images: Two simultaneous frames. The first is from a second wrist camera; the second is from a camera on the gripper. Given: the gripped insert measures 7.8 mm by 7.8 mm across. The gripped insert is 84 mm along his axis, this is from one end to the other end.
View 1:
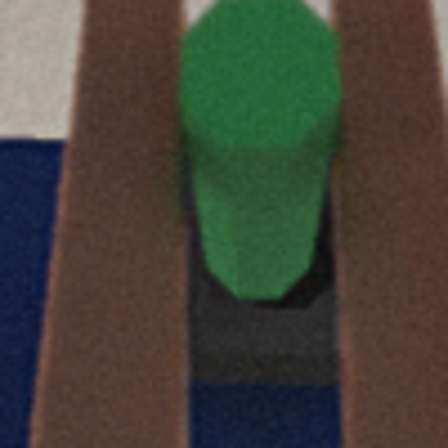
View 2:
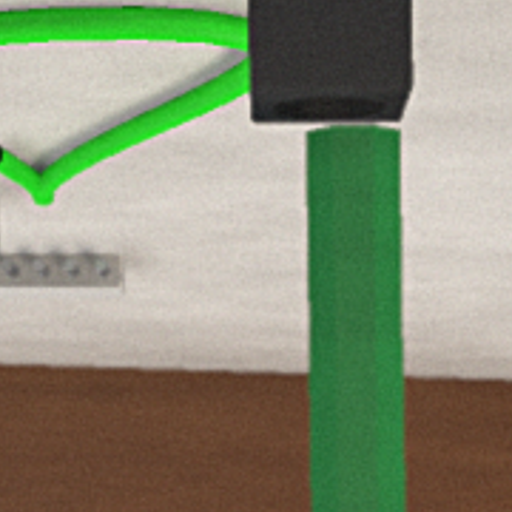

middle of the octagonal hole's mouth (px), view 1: (283, 248)
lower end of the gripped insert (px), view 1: (258, 245)
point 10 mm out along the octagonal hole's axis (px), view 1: (284, 234)
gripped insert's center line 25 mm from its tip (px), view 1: (258, 207)
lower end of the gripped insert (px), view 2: (353, 134)
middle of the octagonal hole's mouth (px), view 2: (328, 108)
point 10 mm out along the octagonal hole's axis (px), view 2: (331, 231)
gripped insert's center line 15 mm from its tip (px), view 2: (355, 316)
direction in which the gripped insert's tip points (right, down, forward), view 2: [-0.01, -1.00, -0.07]
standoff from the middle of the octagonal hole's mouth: 2.1 mm
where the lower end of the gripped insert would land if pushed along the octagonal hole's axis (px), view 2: (352, 108)
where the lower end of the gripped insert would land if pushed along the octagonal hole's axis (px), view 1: (258, 248)
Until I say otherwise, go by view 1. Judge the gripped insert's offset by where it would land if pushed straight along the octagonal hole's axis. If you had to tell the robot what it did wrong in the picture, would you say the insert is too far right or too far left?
I'd say it's too far left.
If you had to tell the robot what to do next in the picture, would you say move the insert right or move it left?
I'd say move it right.
